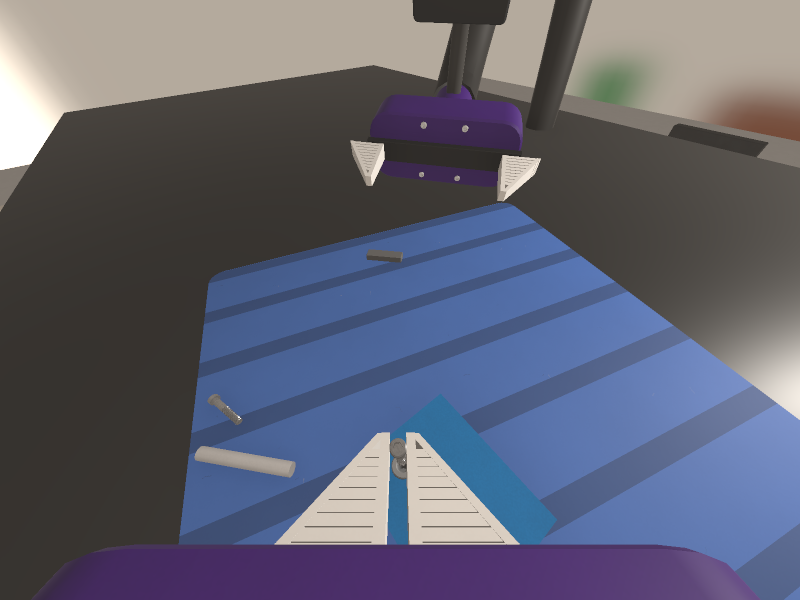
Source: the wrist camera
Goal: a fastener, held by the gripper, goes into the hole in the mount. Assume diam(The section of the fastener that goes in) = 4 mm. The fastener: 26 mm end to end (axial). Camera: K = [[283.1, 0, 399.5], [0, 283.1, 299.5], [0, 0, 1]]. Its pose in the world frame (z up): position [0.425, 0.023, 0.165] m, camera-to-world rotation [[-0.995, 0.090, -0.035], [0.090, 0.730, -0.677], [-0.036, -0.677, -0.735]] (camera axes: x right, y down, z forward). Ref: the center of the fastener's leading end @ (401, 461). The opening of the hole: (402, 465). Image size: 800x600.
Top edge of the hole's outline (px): (402, 459)
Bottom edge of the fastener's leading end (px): (401, 466)
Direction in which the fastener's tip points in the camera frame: [0.06, 0.63, 0.78]
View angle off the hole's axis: 12°
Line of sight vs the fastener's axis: 10°

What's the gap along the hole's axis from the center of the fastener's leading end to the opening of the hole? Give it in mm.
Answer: Can't tell exactly when looking along the axis: roughly 0 to 15 mm. A side view would help.
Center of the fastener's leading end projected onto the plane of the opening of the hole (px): (402, 466)
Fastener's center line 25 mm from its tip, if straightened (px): (399, 442)
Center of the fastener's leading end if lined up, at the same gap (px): (401, 459)

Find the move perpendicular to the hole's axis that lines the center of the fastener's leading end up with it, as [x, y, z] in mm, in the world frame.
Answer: [0.0, -0.6, 0.0]

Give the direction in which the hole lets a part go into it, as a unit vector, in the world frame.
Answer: [0.00, 0.00, -1.00]

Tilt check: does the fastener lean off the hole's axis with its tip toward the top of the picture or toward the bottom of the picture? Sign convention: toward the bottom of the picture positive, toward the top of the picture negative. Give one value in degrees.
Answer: -4

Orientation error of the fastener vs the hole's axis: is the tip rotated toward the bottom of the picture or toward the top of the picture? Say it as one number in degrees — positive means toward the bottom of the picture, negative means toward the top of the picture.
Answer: -4

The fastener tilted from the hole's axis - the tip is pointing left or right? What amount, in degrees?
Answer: Right, 1°

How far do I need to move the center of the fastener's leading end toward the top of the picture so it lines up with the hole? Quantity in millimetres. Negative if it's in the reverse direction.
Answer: 0.6

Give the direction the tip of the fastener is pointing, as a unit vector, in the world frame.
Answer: [-0.03, -0.06, -1.00]
